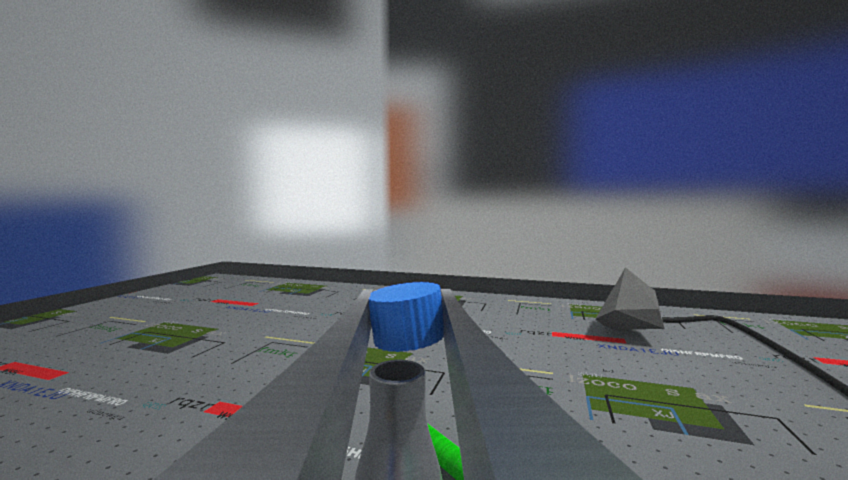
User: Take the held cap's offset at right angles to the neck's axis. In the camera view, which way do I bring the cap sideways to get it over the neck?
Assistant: To the left
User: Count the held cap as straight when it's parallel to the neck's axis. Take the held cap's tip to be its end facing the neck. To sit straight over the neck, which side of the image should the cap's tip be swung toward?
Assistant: Left
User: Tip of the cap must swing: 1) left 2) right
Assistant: 1
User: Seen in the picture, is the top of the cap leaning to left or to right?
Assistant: left
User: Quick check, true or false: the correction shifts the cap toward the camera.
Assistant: True
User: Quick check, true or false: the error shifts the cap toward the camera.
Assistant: False
